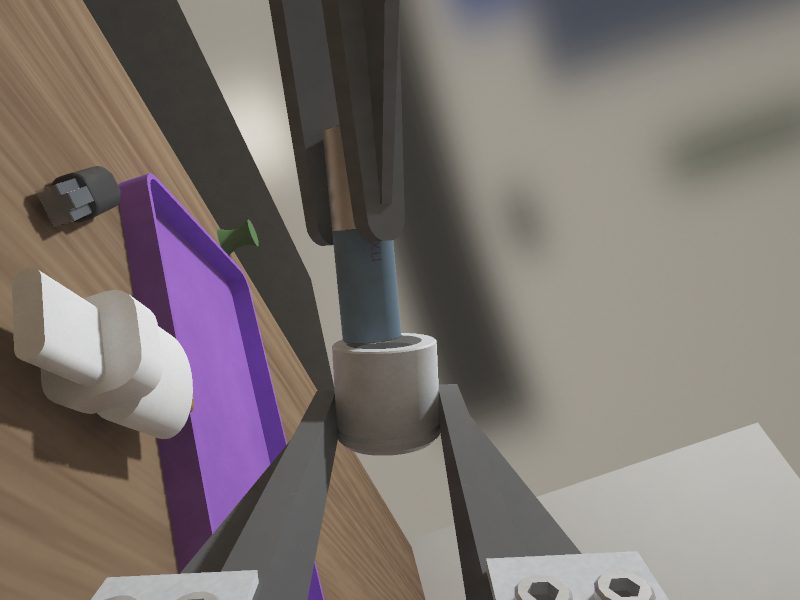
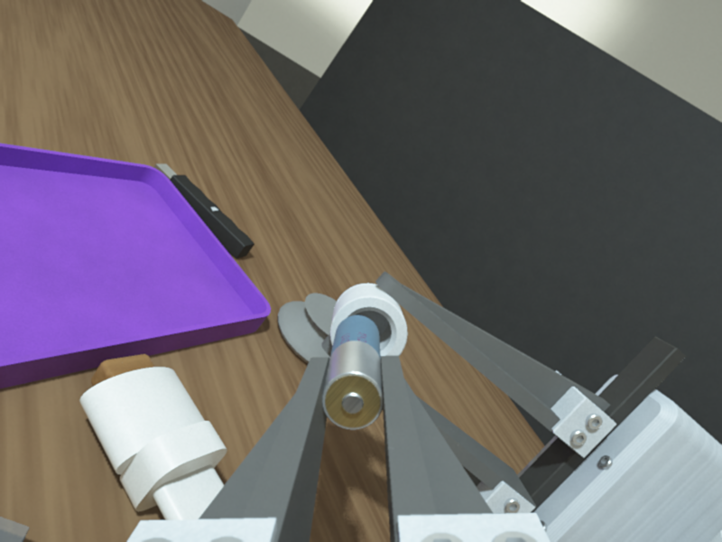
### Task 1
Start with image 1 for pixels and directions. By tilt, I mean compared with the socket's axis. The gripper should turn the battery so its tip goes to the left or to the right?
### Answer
So the tip goes to the left.

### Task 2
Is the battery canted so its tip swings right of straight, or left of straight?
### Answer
Right

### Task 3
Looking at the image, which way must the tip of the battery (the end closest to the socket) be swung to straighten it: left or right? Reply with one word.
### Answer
left

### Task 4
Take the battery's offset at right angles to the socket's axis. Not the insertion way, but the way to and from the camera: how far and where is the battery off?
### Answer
2.6 mm too far from the camera

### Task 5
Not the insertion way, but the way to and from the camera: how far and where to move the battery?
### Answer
2.6 mm closer to the camera

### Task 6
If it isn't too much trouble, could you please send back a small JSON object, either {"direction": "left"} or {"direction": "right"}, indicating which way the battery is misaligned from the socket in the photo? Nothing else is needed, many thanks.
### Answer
{"direction": "left"}

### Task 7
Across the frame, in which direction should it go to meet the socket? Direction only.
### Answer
right
